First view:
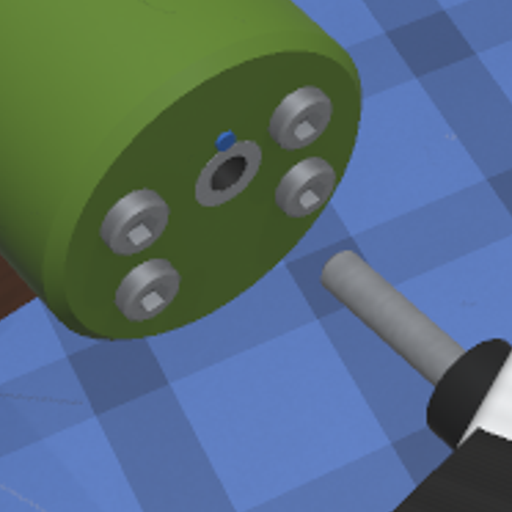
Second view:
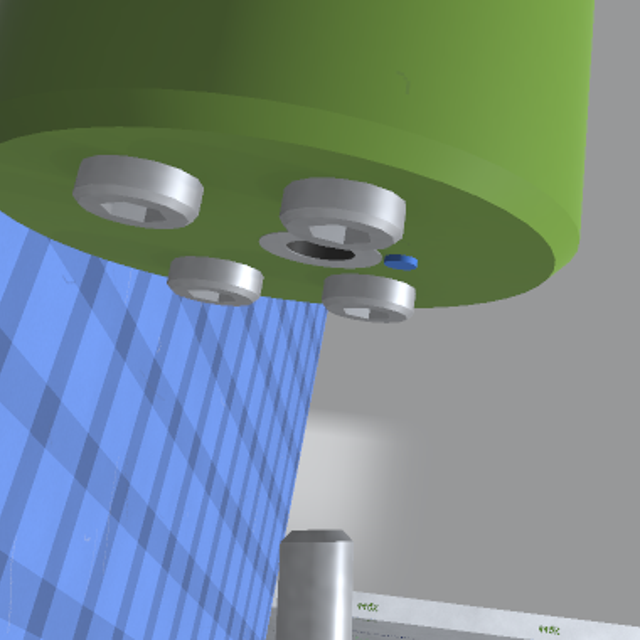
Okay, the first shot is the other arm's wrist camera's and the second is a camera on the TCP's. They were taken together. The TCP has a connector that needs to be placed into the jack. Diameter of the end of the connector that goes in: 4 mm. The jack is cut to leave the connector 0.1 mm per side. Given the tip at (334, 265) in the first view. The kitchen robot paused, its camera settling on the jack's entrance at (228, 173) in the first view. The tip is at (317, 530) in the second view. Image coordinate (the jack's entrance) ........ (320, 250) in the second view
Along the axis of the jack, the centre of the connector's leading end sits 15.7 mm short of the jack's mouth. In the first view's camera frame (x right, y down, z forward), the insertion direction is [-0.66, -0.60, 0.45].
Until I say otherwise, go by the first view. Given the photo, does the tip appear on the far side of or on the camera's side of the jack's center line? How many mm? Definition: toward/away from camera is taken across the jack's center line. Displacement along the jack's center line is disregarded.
Camera's side, 2.1 mm
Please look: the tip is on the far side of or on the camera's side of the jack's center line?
Camera's side
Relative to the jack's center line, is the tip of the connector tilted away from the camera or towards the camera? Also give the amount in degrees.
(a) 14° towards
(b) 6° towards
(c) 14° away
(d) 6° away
d
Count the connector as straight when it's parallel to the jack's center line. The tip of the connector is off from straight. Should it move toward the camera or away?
toward
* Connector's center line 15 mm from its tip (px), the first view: (446, 365)
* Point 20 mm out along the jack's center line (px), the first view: (366, 312)
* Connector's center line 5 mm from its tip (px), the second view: (314, 631)
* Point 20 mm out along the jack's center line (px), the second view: (261, 611)
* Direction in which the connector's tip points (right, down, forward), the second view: [-0.01, -0.93, 0.38]
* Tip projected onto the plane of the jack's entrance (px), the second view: (358, 254)
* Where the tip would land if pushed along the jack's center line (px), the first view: (226, 157)
